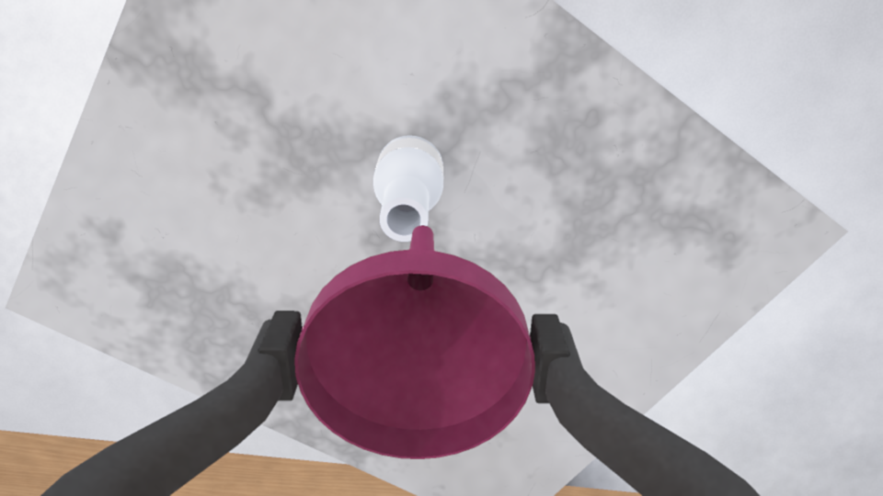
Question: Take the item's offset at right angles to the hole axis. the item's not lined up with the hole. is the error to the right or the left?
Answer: to the right

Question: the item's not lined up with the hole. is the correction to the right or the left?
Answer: to the left
